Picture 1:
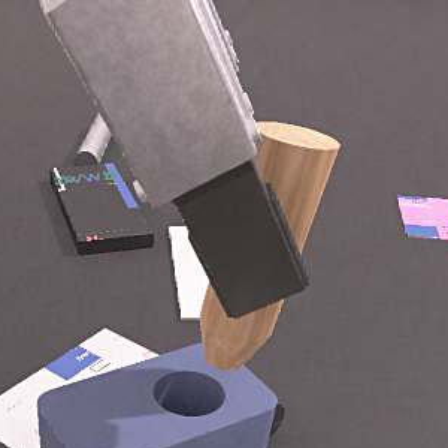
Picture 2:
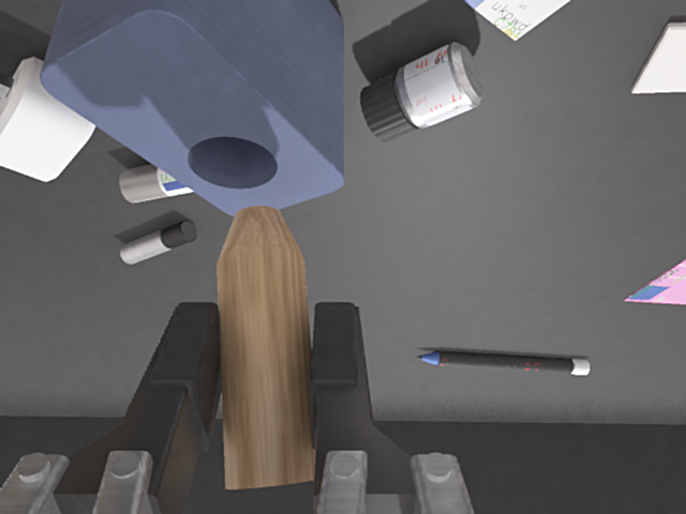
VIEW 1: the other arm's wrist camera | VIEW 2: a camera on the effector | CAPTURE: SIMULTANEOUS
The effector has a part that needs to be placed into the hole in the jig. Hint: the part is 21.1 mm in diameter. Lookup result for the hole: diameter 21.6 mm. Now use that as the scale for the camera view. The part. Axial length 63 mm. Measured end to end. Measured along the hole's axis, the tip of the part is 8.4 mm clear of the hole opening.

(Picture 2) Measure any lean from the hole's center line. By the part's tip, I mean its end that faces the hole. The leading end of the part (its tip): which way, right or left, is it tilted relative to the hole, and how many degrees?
Left, 7.5°
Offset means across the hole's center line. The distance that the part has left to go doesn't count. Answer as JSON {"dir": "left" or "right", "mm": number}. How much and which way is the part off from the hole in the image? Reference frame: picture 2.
{"dir": "right", "mm": 7}
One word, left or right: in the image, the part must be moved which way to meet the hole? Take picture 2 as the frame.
left
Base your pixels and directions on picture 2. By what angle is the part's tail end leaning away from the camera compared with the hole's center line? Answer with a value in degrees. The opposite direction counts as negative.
7.8
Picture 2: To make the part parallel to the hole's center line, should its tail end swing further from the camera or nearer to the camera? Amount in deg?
nearer, 7.8°
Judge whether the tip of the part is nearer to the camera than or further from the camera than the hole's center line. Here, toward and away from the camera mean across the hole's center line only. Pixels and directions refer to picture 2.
further
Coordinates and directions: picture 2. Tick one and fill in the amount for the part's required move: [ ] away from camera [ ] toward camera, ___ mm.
Toward camera, 8 mm
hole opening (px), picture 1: [188, 392]
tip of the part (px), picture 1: [223, 360]
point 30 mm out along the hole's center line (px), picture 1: [199, 306]
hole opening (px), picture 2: [232, 164]
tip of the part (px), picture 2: [257, 214]
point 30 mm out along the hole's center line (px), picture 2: [221, 277]
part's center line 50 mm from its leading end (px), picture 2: [270, 420]
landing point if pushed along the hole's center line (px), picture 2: [259, 186]
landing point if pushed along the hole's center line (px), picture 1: [219, 383]
